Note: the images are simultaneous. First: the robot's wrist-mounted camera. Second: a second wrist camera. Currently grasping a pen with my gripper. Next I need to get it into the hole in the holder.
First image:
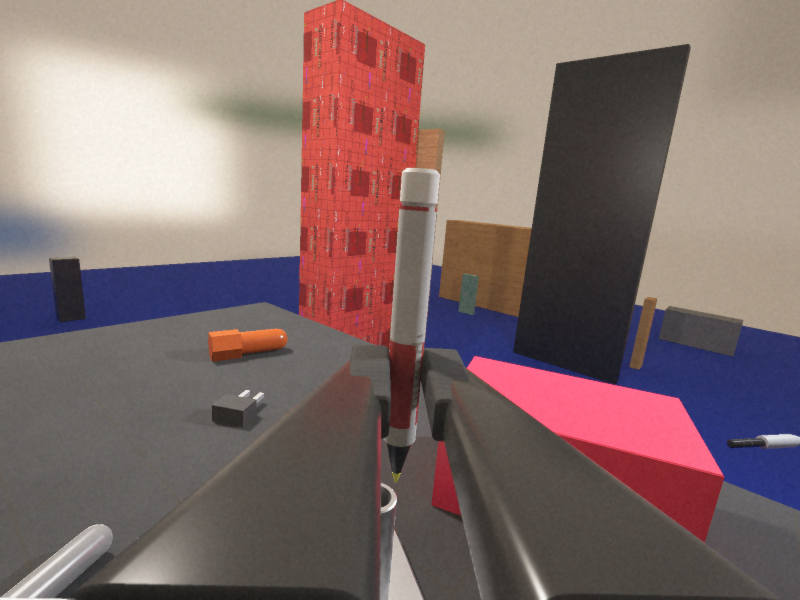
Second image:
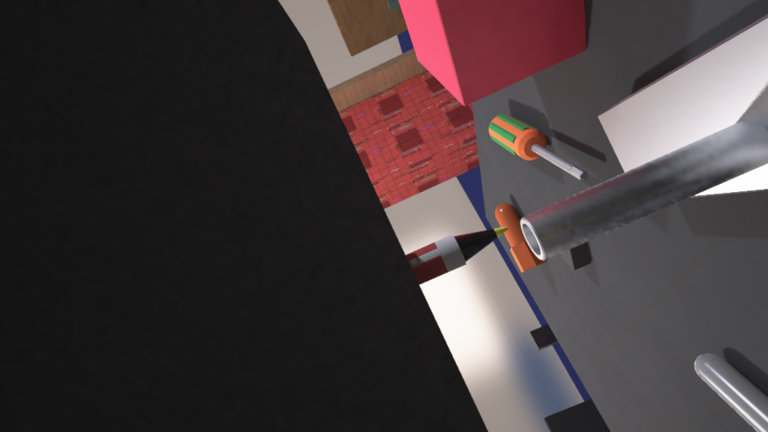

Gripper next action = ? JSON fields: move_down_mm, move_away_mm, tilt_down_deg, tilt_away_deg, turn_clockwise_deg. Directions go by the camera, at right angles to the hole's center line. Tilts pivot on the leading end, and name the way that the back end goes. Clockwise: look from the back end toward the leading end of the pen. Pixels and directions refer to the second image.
{"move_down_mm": 5.5, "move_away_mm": 1.9, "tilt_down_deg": 0, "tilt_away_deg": 0, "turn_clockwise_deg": 0}
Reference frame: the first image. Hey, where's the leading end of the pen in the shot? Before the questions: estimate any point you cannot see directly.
(395,481)
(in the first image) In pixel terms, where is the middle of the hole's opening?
(374,496)
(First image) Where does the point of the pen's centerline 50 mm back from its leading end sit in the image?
(408,320)
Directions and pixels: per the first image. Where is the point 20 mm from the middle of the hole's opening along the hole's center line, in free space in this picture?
(379,436)
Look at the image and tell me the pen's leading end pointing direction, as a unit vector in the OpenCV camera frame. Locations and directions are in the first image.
[-0.07, 0.97, 0.24]
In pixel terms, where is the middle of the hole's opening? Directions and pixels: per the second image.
(531,239)
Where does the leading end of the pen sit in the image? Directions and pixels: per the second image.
(507,228)
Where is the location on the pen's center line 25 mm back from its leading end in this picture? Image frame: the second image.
(425,263)
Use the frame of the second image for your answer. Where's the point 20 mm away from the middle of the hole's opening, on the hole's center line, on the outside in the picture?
(465,267)
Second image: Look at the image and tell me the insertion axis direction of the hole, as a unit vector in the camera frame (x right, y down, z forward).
[0.91, -0.41, -0.06]
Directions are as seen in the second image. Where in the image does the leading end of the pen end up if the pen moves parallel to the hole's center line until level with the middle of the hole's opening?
(523,220)
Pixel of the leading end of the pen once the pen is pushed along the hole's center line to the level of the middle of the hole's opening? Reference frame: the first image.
(394,495)
